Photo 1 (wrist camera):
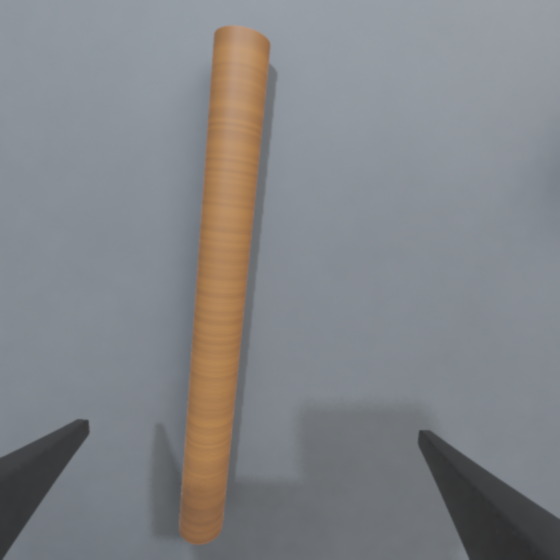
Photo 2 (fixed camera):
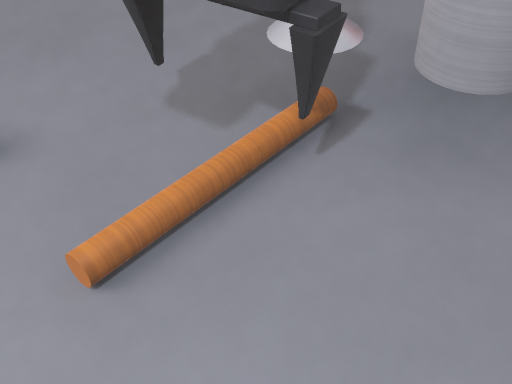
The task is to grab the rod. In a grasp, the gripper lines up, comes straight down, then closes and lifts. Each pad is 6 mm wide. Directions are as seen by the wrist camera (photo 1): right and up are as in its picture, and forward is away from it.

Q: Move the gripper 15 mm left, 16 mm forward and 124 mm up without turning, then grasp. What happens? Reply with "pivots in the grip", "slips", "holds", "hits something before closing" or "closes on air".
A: holds

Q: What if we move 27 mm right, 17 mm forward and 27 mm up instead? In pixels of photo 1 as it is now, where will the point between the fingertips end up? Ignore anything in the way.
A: (332, 333)
